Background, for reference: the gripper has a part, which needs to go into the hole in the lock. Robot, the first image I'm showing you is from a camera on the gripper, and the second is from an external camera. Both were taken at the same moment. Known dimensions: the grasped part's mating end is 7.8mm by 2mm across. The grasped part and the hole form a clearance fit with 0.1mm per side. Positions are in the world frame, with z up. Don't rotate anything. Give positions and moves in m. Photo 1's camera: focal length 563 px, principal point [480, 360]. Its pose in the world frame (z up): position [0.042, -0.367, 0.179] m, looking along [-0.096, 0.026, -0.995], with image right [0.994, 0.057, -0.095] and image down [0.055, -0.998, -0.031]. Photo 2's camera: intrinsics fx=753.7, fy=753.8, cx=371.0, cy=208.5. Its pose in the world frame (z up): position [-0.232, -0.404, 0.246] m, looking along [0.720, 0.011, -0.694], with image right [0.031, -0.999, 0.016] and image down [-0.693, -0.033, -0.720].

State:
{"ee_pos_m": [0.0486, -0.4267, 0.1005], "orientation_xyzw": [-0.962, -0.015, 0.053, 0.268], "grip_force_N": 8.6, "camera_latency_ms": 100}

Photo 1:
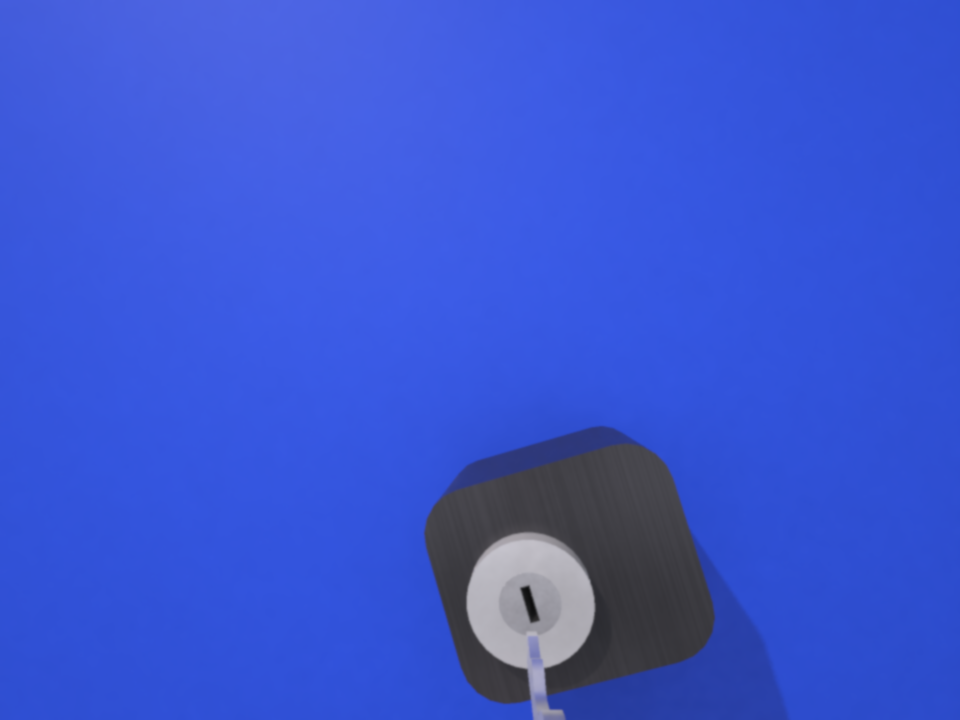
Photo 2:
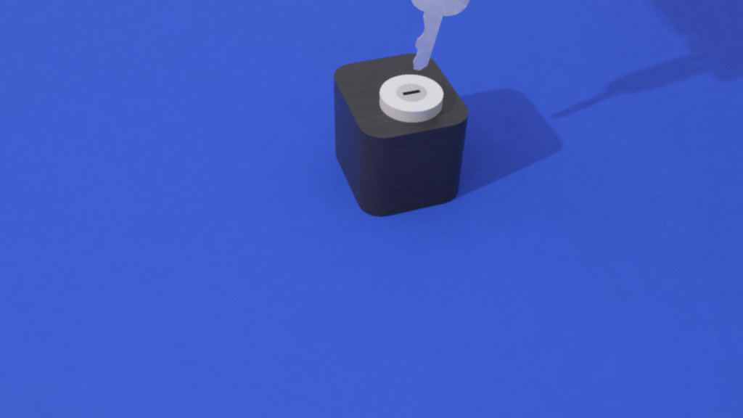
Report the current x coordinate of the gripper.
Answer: 0.0486 m

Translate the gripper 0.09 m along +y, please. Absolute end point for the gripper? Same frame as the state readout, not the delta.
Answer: [0.0486, -0.3367, 0.1005]
